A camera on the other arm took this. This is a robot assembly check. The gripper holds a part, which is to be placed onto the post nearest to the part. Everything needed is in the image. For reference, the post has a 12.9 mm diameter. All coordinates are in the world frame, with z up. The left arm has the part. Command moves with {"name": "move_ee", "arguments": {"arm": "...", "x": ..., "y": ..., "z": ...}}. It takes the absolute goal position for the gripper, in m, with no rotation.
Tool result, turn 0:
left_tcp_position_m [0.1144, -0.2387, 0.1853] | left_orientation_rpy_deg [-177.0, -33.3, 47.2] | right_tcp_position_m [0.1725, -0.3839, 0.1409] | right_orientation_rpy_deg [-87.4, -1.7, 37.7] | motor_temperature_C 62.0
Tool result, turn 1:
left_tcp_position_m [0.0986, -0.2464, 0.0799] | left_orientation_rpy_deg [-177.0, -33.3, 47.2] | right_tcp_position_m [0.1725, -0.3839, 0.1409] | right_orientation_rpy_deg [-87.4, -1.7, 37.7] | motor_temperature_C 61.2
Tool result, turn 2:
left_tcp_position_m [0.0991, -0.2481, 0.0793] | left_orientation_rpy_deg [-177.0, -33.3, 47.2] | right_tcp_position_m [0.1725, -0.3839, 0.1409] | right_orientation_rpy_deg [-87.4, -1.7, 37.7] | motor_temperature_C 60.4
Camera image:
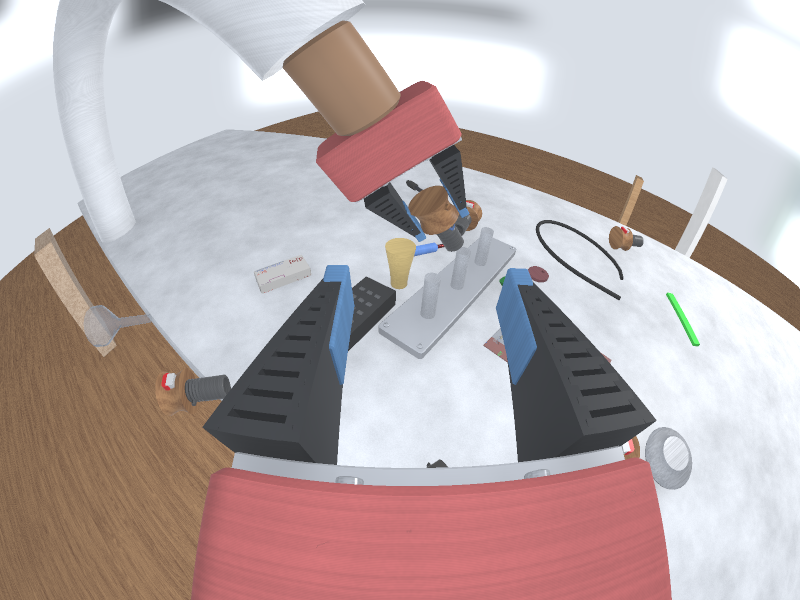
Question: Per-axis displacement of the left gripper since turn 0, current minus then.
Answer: [-0.0153, -0.0094, -0.1060]
